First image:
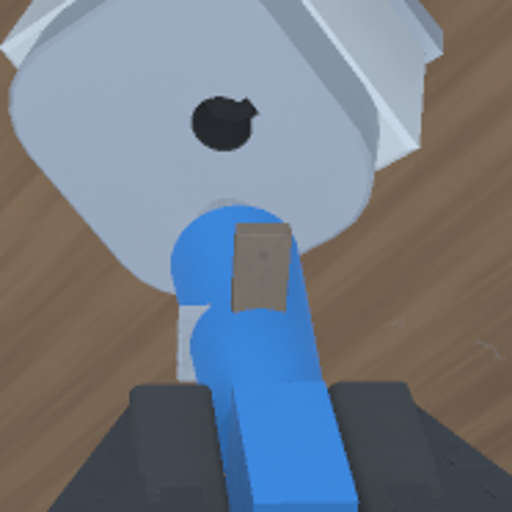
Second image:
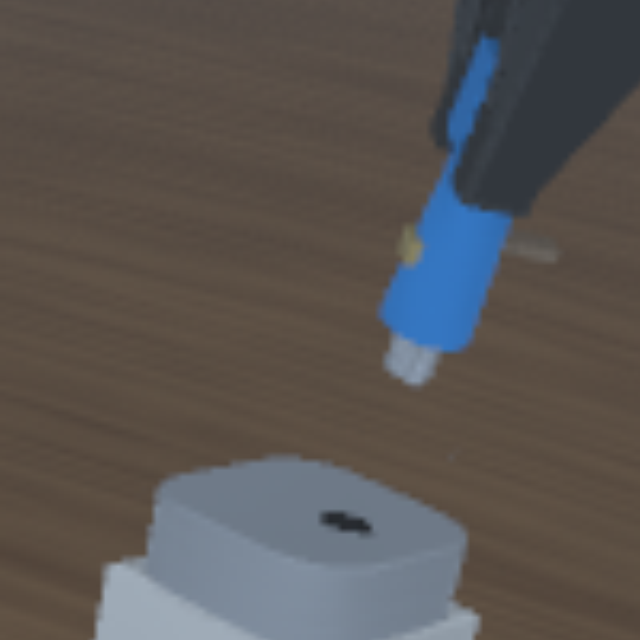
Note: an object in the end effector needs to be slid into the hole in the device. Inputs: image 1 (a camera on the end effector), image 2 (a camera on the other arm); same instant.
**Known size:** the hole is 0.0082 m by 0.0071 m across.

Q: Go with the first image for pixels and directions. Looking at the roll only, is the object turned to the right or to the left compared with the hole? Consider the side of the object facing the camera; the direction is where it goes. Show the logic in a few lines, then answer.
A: Across its leading end, its midline runs from (189, 224) to (263, 223)
Matched to the hole, that would run from (197, 244) to (256, 203)
So it's rolled about 40° to the right
Answer: Right
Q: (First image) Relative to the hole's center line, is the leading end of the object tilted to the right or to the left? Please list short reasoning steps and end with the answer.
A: Leading end at (226, 224)
30 mm back along its center line: (265, 405)
If it were straight, that would be at (171, 410)
The difference has a component of 87.2 px to the right
At about 11.85 px/mm, that's 87.2 / 11.85 = 7.4 mm
Its back end leans asin(7.4 / 30) = 14° that way, so its leading end points to the left
Answer: Left
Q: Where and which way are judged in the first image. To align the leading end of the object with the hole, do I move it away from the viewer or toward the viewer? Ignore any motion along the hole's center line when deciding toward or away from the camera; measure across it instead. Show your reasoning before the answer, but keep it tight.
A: The first image: leading end at (226, 224), hole at (221, 124)
The second image: leading end at (407, 369), hole at (345, 522)
Let g be the gap along the axis, d the offset away from the first image's camera, and s the offset to the right in the first image
s ≈ 3.9 mm
In the first image it looks 9.7 mm out along the axis: 0.49 g + 0.87 d - 0.02 s = 9.7
In the second image it looks 22.7 mm out along the axis: 0.95 g - 0.02 d - 0.32 s = 22.7
Solving: g = 25.1 mm, d = -2.9 mm
Answer: Away
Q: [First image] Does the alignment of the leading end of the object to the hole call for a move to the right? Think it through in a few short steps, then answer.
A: Leading end at (226, 224), hole at (221, 124)
Gap along the axis ≈ 25.3 mm
Pushed straight in, it lands at (259, 112)
Its miss has a component of 32.6 px to the right
Scale that way ≈ 8.26 px/mm
Offset = 32.6 / 8.26 = 3.9 mm
Answer: No
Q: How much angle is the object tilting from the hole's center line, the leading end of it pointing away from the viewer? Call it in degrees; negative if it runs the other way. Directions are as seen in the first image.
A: 6
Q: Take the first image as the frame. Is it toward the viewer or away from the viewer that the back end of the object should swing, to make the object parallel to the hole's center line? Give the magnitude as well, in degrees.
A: Away, 6°
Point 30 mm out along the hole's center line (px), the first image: (174, 260)
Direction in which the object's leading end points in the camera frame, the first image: [-0.05, -0.46, 0.89]
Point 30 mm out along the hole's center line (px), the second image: (392, 326)
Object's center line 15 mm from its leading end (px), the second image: (443, 278)
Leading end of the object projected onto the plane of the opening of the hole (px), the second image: (366, 535)
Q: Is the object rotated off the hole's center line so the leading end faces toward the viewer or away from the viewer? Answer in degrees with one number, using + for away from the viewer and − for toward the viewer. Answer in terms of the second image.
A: 14
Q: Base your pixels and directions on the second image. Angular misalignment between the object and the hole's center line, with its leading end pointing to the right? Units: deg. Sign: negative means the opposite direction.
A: -7
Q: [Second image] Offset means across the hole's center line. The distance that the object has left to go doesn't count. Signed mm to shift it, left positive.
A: 3.4 mm
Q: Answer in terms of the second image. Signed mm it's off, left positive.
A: -3.4 mm
